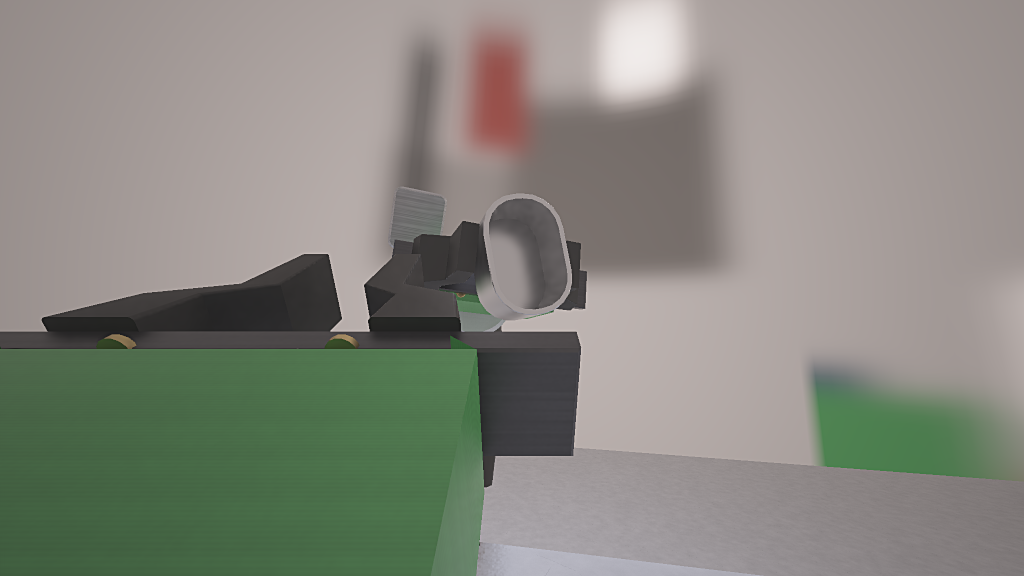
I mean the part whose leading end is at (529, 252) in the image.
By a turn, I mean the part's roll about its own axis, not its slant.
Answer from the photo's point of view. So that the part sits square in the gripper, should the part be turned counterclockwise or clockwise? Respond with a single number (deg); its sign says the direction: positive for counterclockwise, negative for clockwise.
-16
